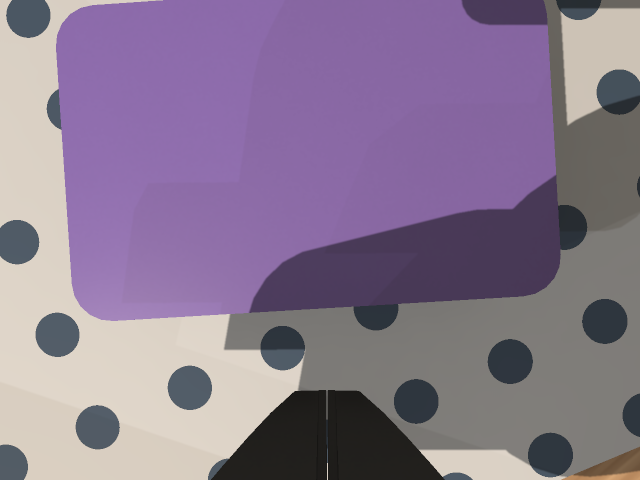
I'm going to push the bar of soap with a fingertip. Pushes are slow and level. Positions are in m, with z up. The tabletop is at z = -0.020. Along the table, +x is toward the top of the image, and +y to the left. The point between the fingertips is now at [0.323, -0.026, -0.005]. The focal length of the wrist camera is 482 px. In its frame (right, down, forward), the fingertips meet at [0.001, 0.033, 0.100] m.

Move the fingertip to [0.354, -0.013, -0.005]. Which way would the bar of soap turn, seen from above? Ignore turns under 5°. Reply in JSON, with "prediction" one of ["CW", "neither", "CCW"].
{"prediction": "CW"}
